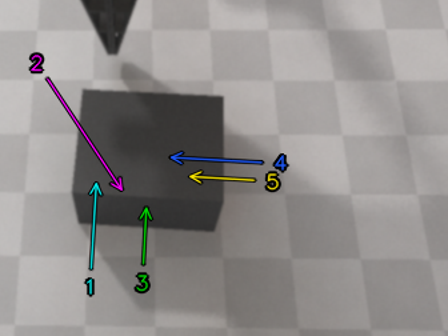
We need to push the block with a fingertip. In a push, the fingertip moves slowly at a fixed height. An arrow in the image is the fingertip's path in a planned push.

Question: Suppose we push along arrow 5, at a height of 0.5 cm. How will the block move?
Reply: It slides along with almost no turn.
